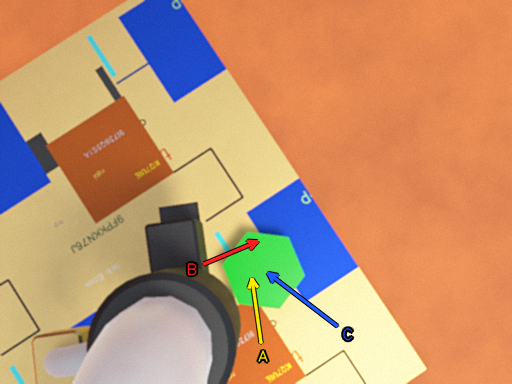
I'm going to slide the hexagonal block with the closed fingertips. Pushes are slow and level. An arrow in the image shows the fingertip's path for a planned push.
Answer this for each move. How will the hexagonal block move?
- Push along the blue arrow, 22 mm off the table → It slides along with almost no turn.
